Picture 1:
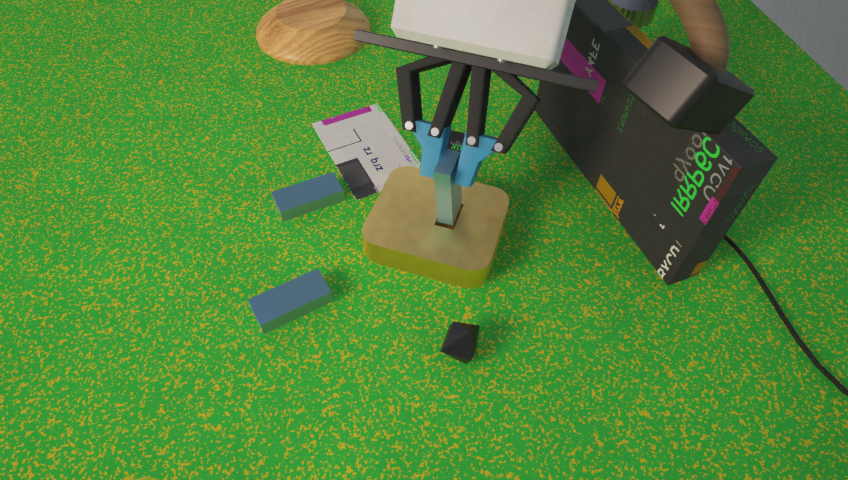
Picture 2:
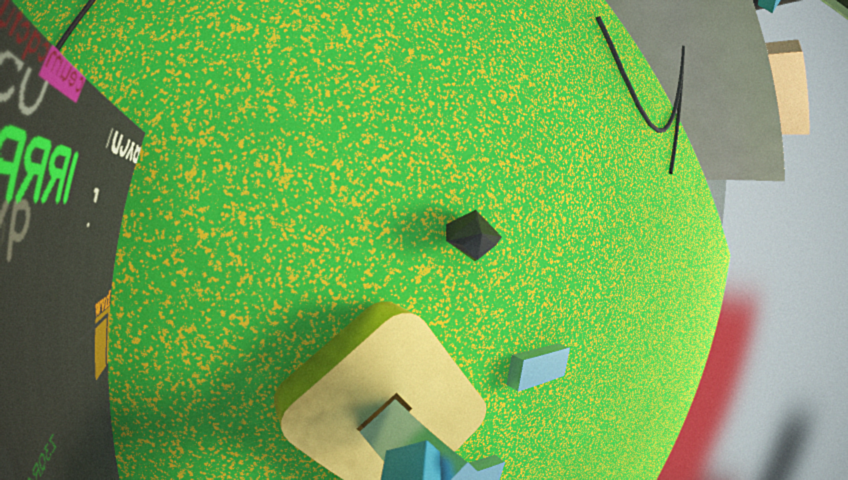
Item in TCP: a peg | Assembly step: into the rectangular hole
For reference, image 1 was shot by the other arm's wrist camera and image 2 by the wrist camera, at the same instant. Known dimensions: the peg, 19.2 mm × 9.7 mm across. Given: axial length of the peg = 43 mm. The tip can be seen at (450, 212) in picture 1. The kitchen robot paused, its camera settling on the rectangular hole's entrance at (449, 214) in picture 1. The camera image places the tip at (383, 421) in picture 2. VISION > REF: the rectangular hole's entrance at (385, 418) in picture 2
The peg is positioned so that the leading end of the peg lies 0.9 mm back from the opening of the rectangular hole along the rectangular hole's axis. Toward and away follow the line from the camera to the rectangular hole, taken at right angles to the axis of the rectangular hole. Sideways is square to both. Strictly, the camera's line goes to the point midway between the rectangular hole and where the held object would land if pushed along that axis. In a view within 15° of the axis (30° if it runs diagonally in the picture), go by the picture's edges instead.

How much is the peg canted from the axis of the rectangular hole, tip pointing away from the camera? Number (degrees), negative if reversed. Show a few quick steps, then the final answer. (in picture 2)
Tip at (383, 421)
30 mm back along its center line: (428, 466)
If it were straight, that would be at (422, 466)
The difference has a component of 4.3 px farther from the camera
At about 1.85 px/mm, that's 4.3 / 1.85 = 2.3 mm
Its rear end leans asin(2.3 / 30) = 4° that way, so its tip points closer to the camera
Answer: -4
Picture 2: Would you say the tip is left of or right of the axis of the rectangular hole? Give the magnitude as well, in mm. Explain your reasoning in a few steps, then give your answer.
Tip at (383, 421), rectangular hole at (385, 418)
Gap along the axis ≈ 0.9 mm
Pushed straight in, it lands at (382, 420)
Its miss has a component of 2.9 px left
Scale that way ≈ 2.49 px/mm
Offset = 2.9 / 2.49 = 1.2 mm
Answer: Left, 1.2 mm
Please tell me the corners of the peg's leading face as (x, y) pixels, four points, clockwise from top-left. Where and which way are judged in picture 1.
(447, 199), (462, 202), (452, 225), (437, 222)
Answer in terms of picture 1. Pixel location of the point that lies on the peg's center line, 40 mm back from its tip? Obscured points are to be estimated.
(447, 165)
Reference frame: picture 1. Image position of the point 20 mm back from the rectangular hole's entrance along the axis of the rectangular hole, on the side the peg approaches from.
(450, 191)
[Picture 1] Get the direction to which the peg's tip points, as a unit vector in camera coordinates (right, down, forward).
[0.07, 0.62, 0.78]
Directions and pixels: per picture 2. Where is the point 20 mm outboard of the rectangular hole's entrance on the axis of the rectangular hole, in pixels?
(409, 446)
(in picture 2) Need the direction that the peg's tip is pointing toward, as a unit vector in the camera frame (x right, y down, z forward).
[-0.57, -0.13, 0.81]
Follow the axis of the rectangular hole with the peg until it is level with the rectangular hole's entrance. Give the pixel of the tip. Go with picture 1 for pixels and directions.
(449, 213)
